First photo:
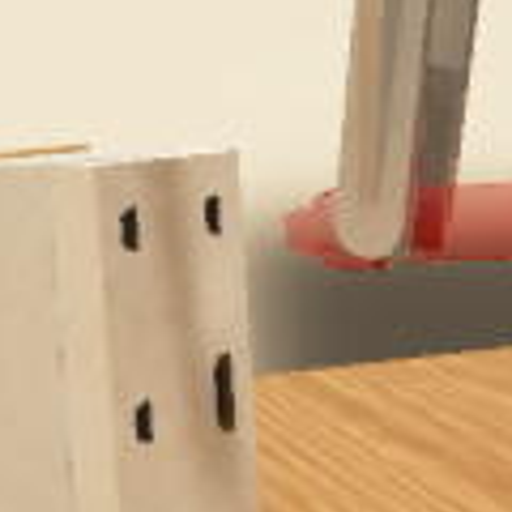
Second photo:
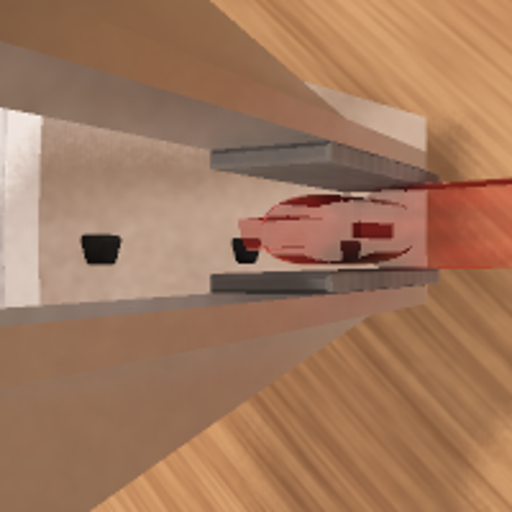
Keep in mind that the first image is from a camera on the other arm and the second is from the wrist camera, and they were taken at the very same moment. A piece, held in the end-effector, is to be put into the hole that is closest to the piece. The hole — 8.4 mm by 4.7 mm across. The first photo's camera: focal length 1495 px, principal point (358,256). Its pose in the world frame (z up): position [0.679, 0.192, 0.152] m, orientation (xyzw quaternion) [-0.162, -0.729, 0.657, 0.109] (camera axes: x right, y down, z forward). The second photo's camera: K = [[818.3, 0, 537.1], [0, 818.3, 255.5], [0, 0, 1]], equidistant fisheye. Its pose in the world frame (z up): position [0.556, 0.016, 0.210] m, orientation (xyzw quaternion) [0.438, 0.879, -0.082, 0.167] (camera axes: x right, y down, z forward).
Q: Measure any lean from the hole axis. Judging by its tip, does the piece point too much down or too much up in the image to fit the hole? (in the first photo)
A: down

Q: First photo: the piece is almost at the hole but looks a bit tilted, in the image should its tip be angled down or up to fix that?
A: its tip should be angled up.

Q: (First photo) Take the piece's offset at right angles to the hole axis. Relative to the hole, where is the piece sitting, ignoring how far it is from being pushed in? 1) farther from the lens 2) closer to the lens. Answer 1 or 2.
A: 1
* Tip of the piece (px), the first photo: (290,230)
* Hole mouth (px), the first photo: (129,230)
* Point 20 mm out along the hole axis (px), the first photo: (222,230)
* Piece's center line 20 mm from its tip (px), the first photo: (396,225)
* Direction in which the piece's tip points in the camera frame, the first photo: [-0.87, 0.03, 0.50]
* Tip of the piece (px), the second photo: (256,234)
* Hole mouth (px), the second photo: (101,250)
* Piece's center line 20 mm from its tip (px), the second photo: (382,228)
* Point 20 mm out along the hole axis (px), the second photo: (188,247)
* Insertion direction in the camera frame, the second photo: [-0.93, 0.01, 0.37]
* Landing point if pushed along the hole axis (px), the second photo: (101,240)
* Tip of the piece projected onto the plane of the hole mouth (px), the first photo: (134,229)
